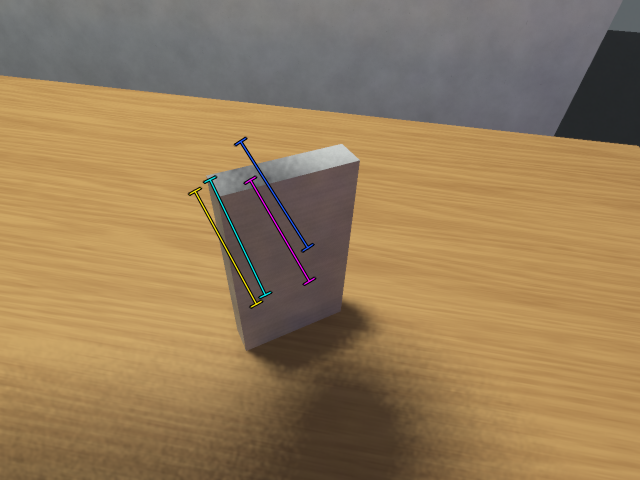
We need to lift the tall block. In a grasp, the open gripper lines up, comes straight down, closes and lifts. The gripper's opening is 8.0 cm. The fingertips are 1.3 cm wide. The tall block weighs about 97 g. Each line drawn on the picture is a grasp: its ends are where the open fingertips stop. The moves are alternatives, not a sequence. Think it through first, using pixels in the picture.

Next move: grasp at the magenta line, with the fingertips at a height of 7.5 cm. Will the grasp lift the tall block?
Open fingertips: [250, 180] and [309, 281]
Way in: clear.
The fingers overlap it by 3.5 cm from their tips.
Width at the pads: 1.7 cm
Once gripped, the pads press on it head-on.
Weight: about 97 g
Center of mass: [288, 258], 0.4 cm horizontally from the middle of where it's gripped
The pads can hold that.
Answer: Yes

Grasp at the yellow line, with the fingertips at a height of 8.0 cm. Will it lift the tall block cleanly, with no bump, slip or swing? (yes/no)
Open fingertips: [195, 191] and [256, 304]
Way in: clear.
The fingers overlap it by 2.9 cm from their tips.
Width at the pads: 1.5 cm
Once gripped, the pads press on it head-on.
Weight: about 97 g
Center of mass: [288, 258], 3.0 cm horizontally from the middle of where it's gripped
The pads can hold that.
Answer: yes
